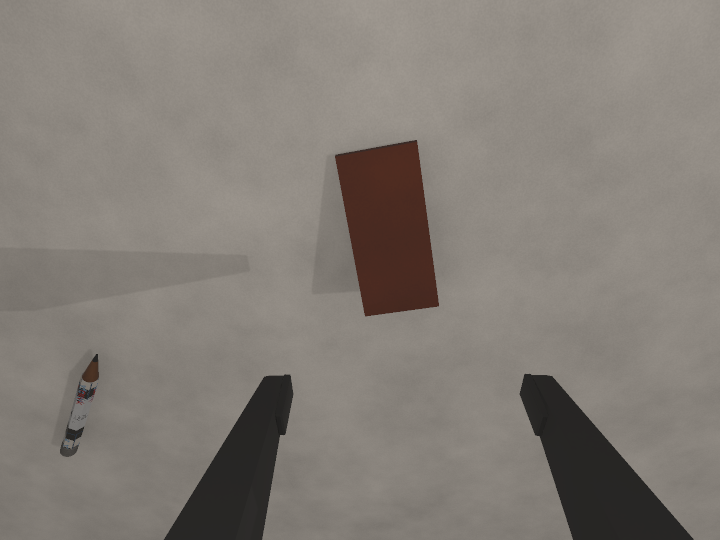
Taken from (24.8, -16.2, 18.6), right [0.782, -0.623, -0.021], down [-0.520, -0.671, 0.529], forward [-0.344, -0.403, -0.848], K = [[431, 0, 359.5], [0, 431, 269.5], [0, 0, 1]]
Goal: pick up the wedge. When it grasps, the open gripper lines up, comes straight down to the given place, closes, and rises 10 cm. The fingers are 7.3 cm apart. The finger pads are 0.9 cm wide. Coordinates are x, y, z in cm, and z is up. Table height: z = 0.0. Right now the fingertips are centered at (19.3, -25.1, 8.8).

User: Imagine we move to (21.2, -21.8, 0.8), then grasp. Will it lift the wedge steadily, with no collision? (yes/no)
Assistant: no

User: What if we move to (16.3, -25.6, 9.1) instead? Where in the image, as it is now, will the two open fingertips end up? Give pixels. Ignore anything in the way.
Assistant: (236, 434) and (450, 434)

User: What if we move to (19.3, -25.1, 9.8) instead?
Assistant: (287, 408) and (530, 408)

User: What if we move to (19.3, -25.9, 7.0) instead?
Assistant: (313, 356) and (515, 356)

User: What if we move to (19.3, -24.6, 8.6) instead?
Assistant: (282, 370) and (512, 370)
